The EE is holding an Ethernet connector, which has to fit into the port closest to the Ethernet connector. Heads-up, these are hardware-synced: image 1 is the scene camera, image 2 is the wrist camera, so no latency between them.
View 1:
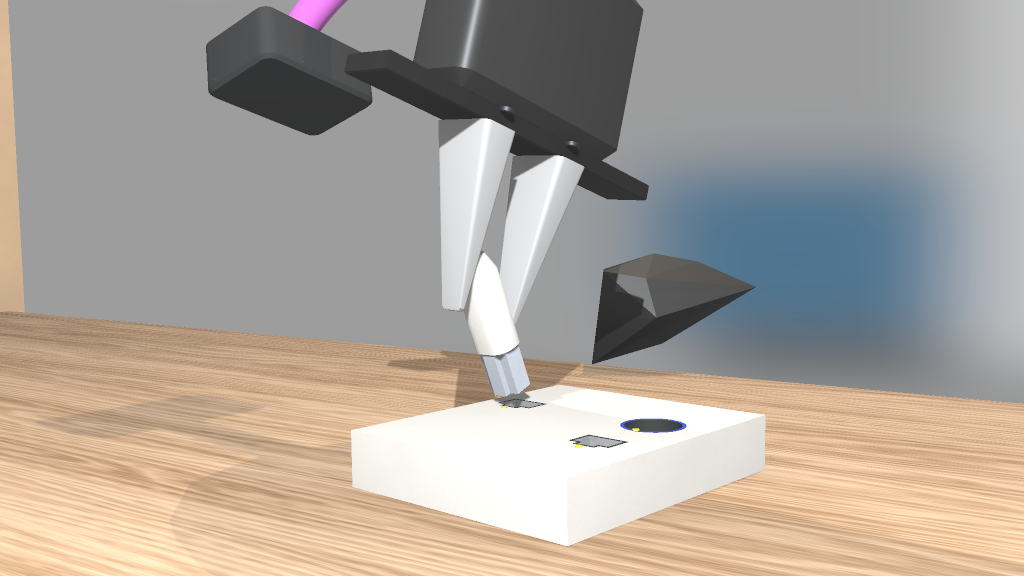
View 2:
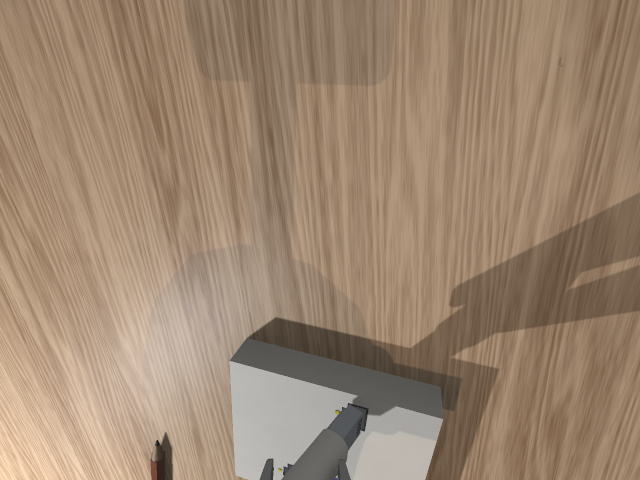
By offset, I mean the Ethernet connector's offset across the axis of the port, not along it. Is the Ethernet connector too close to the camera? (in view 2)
Yes.

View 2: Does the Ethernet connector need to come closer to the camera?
No.

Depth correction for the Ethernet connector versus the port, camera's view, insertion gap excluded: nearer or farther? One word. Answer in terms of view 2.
farther

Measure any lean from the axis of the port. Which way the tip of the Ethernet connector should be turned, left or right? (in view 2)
It should be turned to the left.

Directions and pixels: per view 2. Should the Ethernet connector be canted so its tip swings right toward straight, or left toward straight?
Left

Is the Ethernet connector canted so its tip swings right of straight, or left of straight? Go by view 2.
Right
